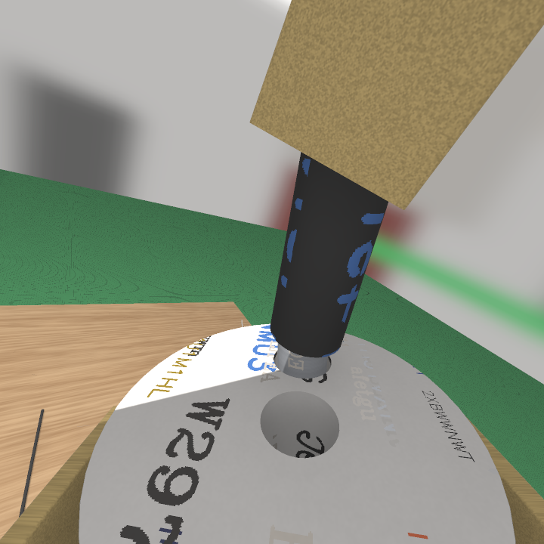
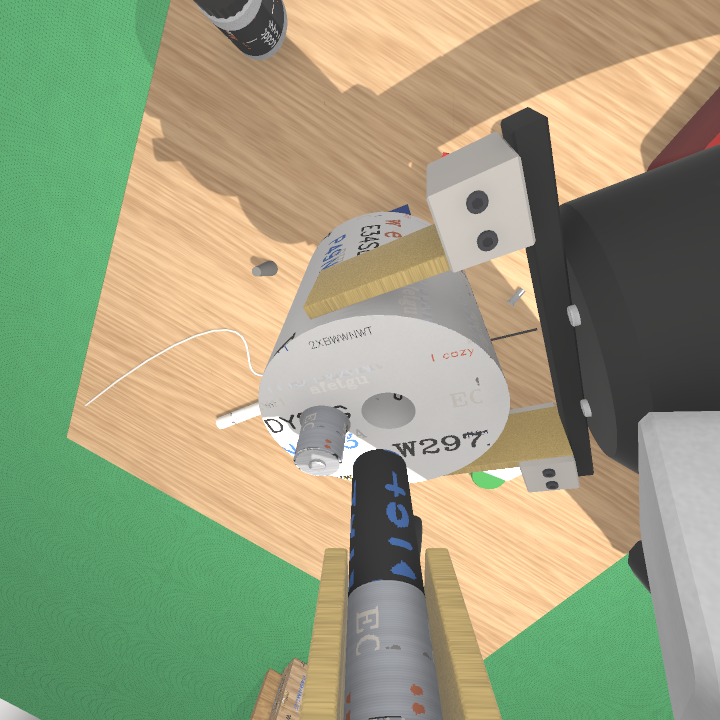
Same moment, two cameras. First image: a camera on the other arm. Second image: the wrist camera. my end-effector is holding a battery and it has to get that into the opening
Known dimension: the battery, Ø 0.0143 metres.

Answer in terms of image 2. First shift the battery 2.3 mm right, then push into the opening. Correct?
No. Tilt the battery's back end 4° left and 11° farther from the camera, pivoting on its tip. Then make that move, and slide it straight in.
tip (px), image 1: [305, 332]
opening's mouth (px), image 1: [299, 419]
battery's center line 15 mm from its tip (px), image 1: [322, 264]
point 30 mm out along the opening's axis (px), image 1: [304, 288]
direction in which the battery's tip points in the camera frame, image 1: [-0.15, 0.90, 0.42]
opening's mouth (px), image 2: [388, 411]
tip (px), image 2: [379, 468]
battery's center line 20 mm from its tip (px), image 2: [383, 538]
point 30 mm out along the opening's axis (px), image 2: [388, 505]
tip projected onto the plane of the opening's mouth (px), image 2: [380, 411]
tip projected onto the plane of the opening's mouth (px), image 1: [301, 411]
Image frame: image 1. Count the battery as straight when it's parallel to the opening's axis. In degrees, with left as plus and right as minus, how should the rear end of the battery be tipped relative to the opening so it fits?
+9°
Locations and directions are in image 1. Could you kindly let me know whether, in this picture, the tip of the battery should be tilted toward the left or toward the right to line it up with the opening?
The tip should be tilted toward the right.
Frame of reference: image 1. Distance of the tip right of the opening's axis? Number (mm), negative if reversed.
0.5
